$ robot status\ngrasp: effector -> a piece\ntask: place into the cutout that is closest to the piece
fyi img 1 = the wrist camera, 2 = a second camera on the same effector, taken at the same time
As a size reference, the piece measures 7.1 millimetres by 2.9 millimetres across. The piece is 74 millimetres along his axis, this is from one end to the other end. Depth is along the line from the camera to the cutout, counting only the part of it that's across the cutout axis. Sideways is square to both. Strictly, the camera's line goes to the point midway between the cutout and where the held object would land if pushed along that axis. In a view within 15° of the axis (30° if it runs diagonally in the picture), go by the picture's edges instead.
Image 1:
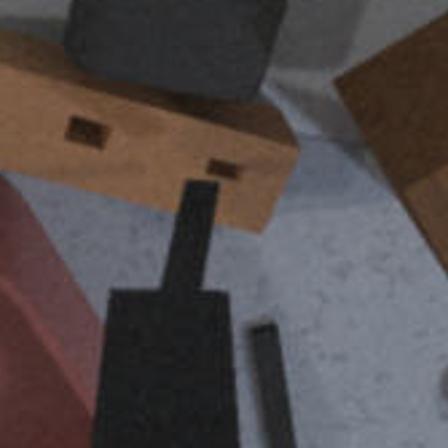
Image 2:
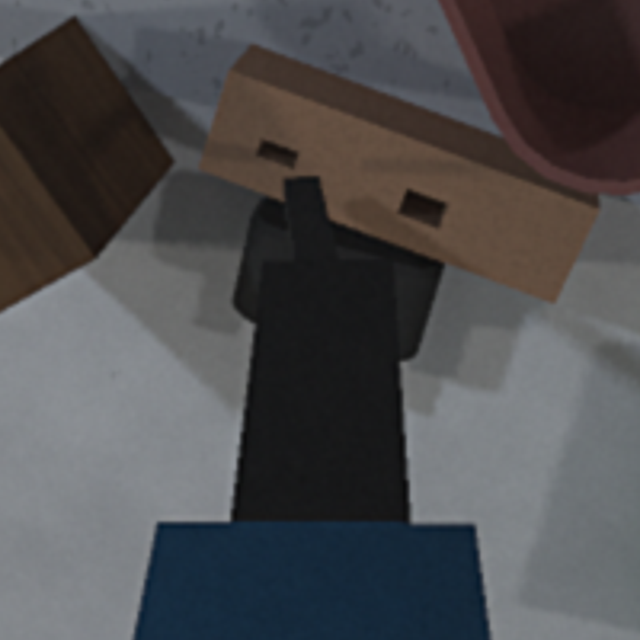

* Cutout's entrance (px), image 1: [225, 169]
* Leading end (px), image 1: [202, 185]
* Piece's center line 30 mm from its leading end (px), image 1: [187, 260]
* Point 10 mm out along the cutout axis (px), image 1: [233, 192]
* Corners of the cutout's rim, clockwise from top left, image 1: [211, 157], [245, 166], [238, 182], [204, 172]
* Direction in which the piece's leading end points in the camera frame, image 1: [0.13, -0.50, 0.86]
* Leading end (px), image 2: [301, 182]
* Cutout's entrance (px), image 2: [277, 153]
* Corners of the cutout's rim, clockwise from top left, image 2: [261, 138], [299, 152], [293, 169], [255, 155]
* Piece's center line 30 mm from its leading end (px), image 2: [313, 250]
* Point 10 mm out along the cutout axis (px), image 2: [266, 171]
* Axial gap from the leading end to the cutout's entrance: 10 mm
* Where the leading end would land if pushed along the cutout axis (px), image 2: [310, 164]
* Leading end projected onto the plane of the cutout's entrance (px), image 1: [194, 163]
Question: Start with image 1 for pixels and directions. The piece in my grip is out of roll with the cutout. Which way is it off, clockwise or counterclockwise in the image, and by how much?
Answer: Counterclockwise, by 19°.
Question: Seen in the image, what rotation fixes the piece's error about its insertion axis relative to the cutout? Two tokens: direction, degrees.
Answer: clockwise 19
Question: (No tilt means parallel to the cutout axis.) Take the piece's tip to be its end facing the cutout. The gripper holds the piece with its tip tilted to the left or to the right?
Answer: The tip is tilted to the right.
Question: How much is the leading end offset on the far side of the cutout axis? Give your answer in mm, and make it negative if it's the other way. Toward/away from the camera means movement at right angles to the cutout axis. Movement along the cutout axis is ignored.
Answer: -4
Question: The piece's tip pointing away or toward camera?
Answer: away
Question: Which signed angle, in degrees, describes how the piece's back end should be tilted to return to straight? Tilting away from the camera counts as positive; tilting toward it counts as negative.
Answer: +6°
